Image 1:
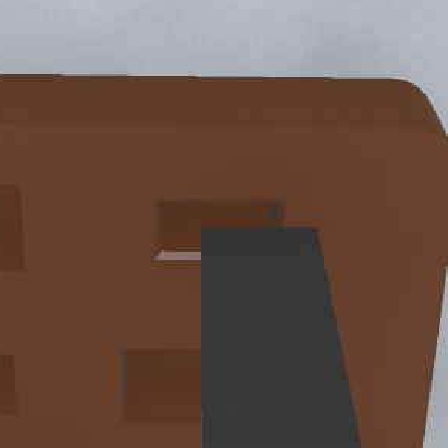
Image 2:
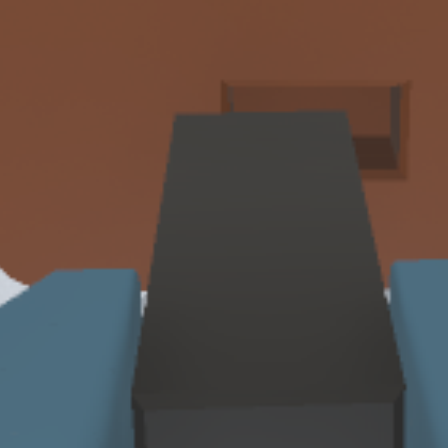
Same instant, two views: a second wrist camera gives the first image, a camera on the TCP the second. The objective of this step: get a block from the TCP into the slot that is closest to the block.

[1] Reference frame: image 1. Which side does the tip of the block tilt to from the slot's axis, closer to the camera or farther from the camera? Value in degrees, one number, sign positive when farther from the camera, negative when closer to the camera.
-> 1

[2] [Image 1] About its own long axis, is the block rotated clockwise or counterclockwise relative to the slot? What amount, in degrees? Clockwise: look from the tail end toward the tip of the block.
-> counterclockwise, 1 degree
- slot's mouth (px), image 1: [219, 230]
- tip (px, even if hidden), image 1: [257, 247]
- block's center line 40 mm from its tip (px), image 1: [274, 413]
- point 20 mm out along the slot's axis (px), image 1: [223, 299]
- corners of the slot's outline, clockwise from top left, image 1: [161, 204], [278, 205], [275, 255], [161, 254]
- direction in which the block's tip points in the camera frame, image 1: [0.00, -0.37, 0.93]
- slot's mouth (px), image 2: [315, 130]
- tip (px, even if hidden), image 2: [261, 149]
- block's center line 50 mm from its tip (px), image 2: [267, 324]
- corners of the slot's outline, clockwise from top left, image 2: [229, 88], [401, 87], [399, 172], [230, 172]
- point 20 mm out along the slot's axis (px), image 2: [321, 182]
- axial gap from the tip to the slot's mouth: 6.1 mm
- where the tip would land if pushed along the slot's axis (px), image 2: [262, 134]
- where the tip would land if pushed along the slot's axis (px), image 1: [255, 228]
